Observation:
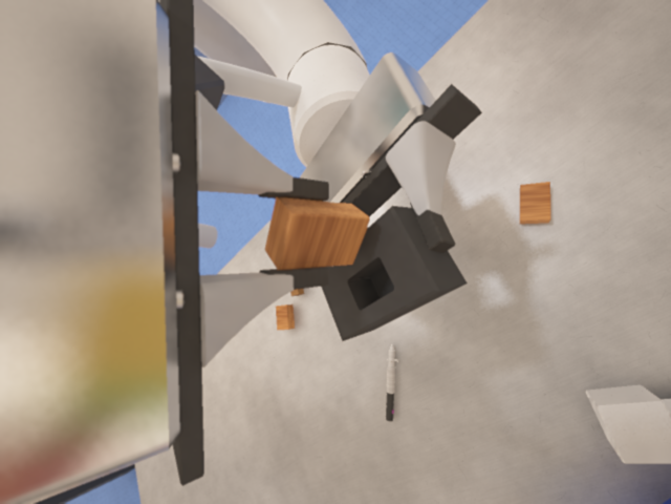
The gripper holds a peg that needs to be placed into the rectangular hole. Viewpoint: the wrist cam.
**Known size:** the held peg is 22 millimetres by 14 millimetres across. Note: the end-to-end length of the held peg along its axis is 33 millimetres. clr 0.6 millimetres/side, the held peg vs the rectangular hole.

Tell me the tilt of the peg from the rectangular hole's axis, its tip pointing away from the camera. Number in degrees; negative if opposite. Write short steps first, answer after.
If it were straight, the peg would be seen about 45° from end-on
It's seen about 50° from end-on
Its tail end leans 50 - 45 = 5° farther from the camera, so its tip points closer to the camera
Answer: -5
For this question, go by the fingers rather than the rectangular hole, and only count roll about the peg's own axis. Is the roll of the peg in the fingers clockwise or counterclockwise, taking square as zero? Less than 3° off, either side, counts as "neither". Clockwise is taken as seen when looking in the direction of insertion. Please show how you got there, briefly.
Across its tip, its midline runs from (343, 256) to (360, 210)
Square in the fingers, that would run from (351, 260) to (351, 207)
So it's rolled about 30° clockwise
Answer: Clockwise
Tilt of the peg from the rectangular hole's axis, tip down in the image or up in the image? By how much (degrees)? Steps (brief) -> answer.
Tip at (351, 234)
30 mm back along its center line: (286, 233)
If it were straight, that would be at (290, 234)
The difference has a component of 1.8 px up in the image
At about 2.85 px/mm, that's 1.8 / 2.85 = 0.6 mm
Its tail end leans asin(0.6 / 30) = 1° that way, so its tip points down in the image
Answer: 1° down
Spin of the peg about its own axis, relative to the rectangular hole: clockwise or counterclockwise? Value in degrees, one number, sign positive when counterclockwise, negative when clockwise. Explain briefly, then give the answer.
Across its tip, its midline runs from (343, 256) to (360, 210)
Matched to the rectangular hole, that would run from (338, 247) to (366, 218)
So it's rolled about 27° counterclockwise
Answer: 27
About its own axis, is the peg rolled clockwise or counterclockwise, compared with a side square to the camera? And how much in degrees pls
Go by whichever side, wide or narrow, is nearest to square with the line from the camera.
29° clockwise
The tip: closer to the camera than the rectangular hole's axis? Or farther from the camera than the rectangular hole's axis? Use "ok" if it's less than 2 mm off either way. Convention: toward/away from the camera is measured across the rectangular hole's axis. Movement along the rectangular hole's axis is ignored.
ok
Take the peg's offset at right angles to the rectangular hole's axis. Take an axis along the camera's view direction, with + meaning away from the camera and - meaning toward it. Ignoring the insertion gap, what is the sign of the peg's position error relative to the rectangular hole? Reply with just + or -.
+
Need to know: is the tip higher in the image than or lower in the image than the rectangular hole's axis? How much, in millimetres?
21.9 mm higher
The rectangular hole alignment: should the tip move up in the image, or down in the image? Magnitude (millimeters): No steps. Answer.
21.9 mm down
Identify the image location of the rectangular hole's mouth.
(368, 284)
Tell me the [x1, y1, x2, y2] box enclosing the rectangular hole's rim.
[346, 255, 395, 311]
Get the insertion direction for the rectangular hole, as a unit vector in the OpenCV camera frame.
[0.75, -0.04, 0.66]
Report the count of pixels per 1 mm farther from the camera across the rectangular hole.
1.8
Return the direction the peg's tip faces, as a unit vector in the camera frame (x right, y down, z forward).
[0.81, -0.03, 0.59]
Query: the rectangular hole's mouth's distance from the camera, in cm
12.1 cm
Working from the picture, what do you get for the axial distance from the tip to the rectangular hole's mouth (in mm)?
6.7
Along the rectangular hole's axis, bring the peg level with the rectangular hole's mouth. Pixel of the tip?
(362, 234)
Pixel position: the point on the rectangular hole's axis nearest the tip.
(358, 286)
